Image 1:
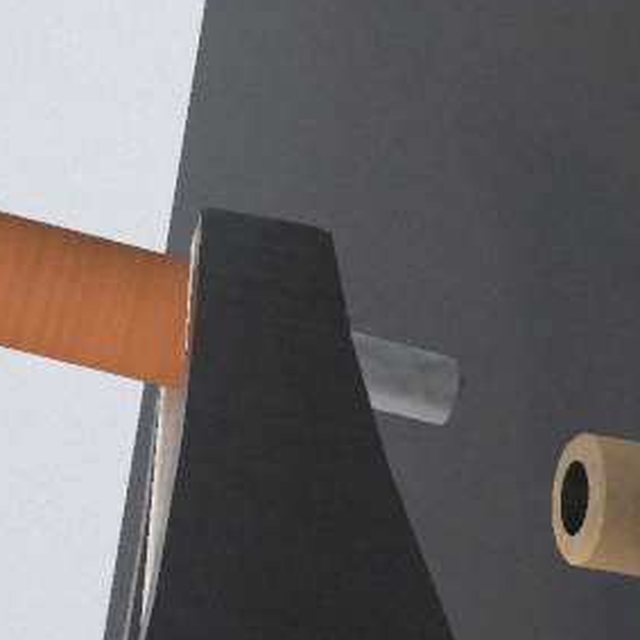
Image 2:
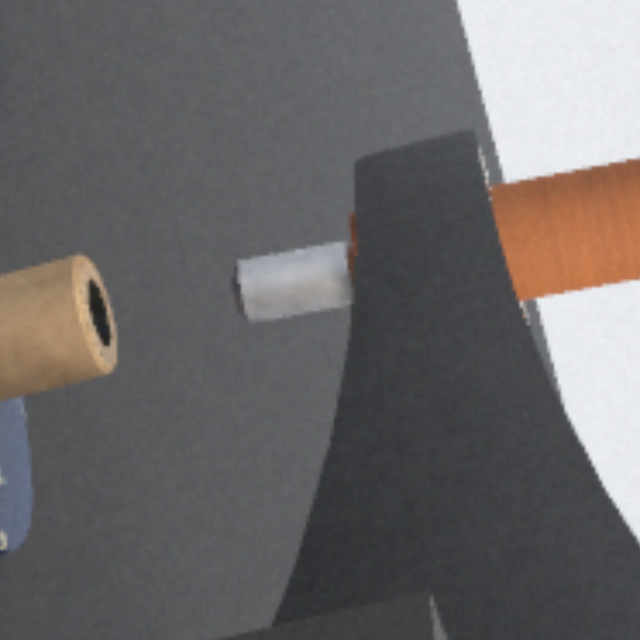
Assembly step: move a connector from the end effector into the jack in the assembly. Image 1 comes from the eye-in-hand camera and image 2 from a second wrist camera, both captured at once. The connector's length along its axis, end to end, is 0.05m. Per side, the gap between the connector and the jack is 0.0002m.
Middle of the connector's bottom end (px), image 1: (455, 393)
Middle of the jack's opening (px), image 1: (574, 497)
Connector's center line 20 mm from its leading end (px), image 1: (221, 334)
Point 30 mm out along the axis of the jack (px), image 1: (212, 437)
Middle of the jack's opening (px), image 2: (98, 313)
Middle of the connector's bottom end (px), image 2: (235, 293)
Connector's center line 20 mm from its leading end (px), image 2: (463, 251)
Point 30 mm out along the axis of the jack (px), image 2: (442, 223)
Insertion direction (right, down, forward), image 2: [-0.95, 0.26, 0.15]
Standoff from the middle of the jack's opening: 11 mm
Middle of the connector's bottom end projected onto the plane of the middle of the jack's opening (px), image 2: (119, 323)
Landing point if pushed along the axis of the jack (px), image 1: (579, 414)

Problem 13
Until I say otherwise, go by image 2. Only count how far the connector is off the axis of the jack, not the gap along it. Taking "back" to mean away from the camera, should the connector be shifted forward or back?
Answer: forward

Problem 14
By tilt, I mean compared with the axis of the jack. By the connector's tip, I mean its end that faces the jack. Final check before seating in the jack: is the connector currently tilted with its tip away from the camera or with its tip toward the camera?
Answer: It is tilted with its tip 3° toward the camera.

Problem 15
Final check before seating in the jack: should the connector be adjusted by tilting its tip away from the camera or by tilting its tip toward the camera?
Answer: It should be adjusted by tilting its tip 3° away from the camera.

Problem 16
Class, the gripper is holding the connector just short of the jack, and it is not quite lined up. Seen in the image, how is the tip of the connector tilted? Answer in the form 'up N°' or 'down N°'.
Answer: up 4°
